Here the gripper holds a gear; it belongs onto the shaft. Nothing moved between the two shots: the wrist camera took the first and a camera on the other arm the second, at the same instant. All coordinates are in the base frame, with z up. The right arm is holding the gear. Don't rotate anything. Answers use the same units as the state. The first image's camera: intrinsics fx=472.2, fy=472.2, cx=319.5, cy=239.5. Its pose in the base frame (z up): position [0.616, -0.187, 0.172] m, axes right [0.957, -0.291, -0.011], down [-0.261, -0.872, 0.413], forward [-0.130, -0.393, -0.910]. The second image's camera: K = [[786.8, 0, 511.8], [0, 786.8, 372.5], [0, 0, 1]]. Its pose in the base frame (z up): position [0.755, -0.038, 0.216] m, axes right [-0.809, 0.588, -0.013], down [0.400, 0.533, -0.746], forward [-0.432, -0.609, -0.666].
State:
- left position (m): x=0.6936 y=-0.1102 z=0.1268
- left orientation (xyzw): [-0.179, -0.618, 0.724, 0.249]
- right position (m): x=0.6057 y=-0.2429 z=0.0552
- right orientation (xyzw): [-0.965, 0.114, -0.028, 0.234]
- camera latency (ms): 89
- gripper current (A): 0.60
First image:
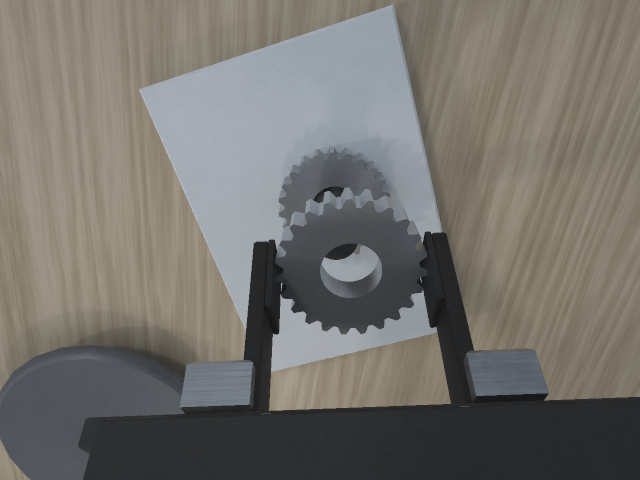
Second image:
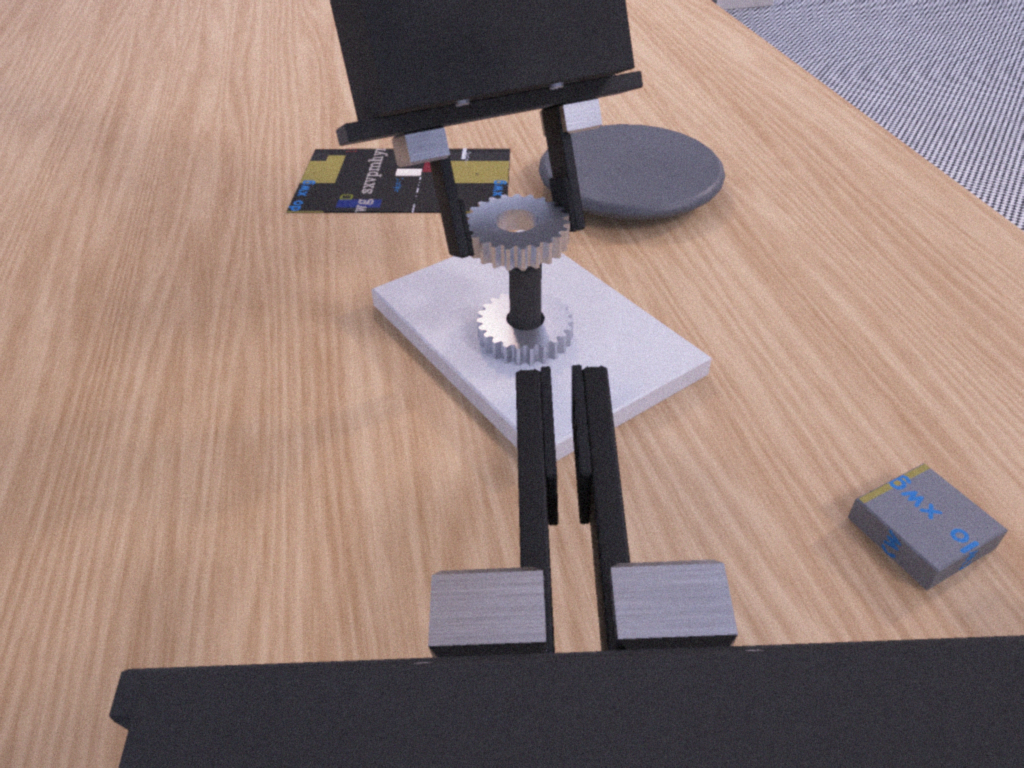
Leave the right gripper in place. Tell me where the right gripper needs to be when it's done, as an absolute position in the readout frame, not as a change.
x=0.6057 y=-0.2429 z=0.0552
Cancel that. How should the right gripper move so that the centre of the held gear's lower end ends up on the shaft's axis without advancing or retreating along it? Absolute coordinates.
x=0.6023 y=-0.2421 z=0.0552
